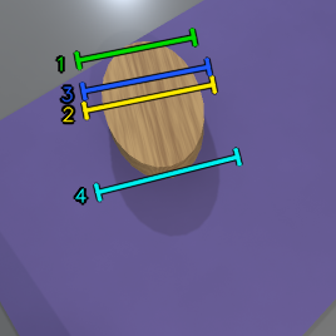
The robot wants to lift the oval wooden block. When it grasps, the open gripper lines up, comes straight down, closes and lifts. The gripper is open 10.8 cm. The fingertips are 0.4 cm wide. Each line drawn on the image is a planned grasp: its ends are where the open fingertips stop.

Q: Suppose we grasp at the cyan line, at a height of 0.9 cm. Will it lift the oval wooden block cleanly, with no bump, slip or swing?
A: No.
